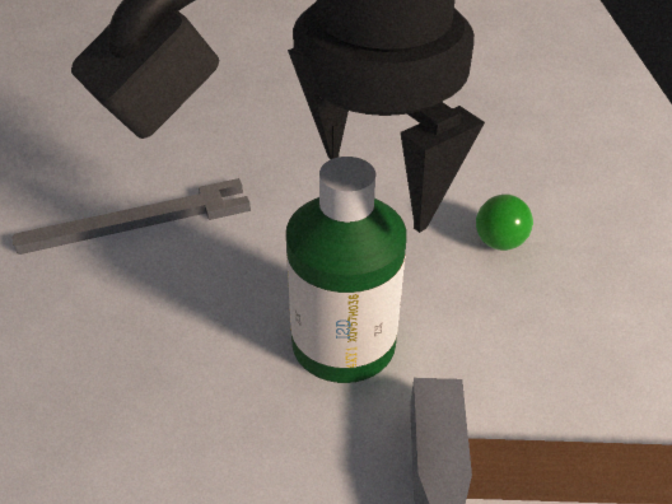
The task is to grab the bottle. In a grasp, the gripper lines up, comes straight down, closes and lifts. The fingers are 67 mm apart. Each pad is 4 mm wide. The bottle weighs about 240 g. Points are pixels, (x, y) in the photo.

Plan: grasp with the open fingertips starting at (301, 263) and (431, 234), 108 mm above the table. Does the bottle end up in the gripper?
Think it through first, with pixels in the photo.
Way in: clear.
Between the pads: nothing. They close 16 mm to the side of it.
Answer: No
